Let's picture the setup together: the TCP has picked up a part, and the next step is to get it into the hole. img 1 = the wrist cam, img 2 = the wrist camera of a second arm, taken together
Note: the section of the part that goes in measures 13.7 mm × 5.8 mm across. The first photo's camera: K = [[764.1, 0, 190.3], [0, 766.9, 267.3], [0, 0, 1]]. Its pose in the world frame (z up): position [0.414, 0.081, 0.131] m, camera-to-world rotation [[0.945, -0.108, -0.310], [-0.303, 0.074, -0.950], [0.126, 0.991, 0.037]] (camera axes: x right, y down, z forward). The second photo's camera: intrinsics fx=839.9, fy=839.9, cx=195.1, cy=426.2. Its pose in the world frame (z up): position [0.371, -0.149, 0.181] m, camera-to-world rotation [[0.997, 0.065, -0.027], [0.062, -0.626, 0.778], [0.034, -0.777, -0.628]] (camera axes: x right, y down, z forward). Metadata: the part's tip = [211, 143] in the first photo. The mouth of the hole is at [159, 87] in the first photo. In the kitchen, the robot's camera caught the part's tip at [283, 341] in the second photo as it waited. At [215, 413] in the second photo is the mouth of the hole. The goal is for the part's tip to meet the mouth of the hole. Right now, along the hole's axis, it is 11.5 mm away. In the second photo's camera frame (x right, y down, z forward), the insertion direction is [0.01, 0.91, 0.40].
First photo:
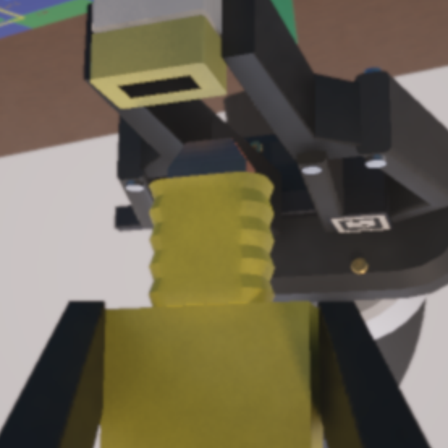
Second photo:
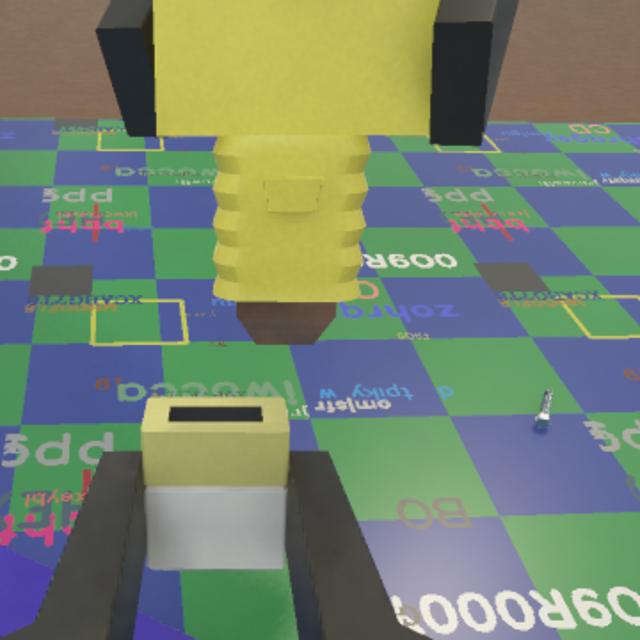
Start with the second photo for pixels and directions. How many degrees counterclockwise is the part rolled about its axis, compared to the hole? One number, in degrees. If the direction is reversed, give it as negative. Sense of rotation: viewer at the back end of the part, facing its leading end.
-1
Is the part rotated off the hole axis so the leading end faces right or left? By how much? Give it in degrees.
0°
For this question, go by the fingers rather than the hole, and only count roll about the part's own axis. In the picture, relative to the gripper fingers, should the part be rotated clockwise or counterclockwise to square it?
It should be rotated clockwise.
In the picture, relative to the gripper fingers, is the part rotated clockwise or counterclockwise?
It's rotated counterclockwise.
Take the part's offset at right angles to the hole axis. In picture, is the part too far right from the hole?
Yes
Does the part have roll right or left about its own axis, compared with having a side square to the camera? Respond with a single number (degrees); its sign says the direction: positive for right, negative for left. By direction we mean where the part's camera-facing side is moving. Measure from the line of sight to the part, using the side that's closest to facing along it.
+3
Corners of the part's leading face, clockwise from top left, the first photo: [186, 142], [231, 137], [236, 144], [192, 149]
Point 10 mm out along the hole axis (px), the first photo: [158, 140]
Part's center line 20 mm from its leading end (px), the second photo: [289, 198]
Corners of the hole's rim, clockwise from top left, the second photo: [170, 406], [261, 406], [263, 422], [167, 421]
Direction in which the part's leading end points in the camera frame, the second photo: [0.01, 0.91, 0.41]
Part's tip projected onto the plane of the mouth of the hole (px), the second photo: [281, 414]
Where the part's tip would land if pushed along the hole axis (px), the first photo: [212, 80]
